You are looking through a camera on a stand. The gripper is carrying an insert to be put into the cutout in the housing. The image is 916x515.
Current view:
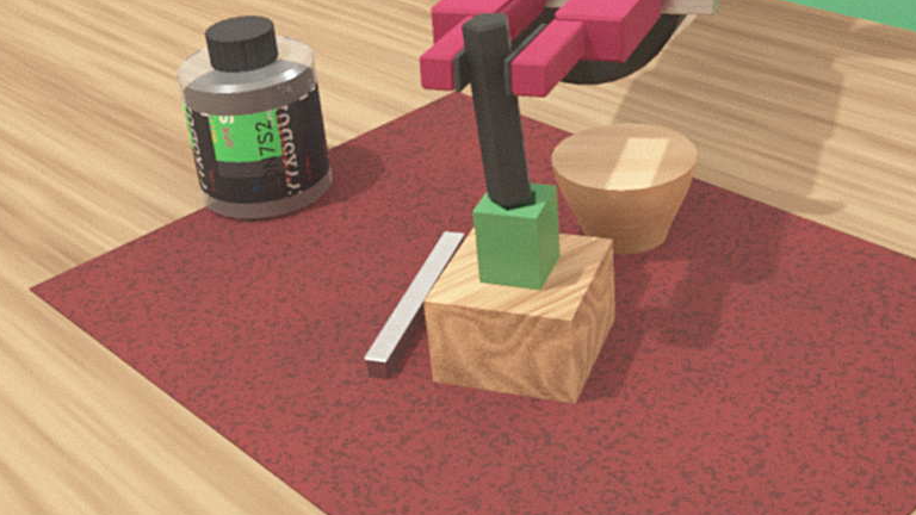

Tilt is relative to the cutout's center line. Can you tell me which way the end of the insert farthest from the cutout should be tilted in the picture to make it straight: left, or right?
Right
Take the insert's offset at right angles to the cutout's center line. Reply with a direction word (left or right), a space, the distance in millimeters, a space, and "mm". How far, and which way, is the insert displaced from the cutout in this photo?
left 0.8 mm
